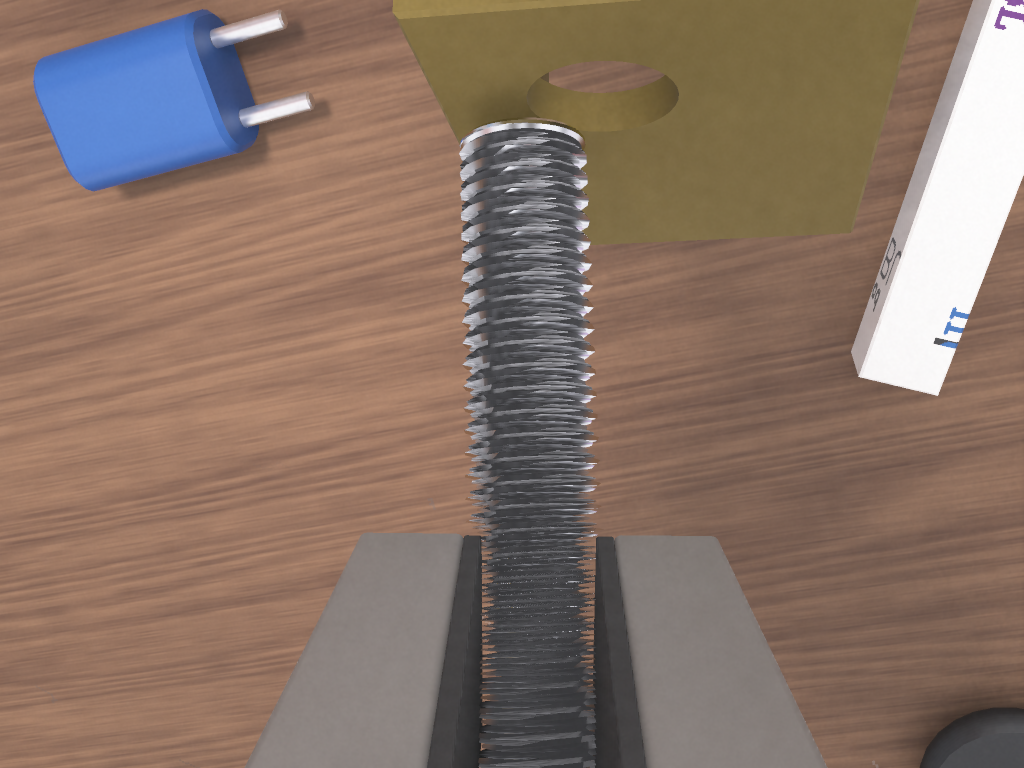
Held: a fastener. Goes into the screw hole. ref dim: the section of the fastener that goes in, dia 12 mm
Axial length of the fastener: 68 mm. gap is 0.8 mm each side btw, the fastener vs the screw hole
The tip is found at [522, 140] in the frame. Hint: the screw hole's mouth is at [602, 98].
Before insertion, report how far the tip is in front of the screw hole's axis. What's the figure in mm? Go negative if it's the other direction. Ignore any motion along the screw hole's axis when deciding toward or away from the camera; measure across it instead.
-3.8

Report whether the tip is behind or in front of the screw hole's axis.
behind

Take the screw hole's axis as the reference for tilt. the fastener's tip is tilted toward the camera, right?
yes

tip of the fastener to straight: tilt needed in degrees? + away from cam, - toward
+3°

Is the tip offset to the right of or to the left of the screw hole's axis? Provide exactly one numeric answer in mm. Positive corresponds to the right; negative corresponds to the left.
-7.2

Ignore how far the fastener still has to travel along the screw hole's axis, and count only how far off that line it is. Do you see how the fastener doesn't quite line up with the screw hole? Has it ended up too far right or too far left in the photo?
It's ended up too far left.

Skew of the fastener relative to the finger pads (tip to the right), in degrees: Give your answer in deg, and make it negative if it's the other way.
-2

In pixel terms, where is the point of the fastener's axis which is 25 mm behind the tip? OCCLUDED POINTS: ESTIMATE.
[530, 408]

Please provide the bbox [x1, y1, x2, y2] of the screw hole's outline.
[526, 60, 678, 131]

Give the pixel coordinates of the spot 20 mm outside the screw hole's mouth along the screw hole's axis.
[603, 313]

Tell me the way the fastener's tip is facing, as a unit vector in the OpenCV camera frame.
[-0.03, -0.98, 0.18]

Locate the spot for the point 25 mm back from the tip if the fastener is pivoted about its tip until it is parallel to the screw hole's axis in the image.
[519, 405]

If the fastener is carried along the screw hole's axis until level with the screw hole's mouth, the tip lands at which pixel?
[522, 117]
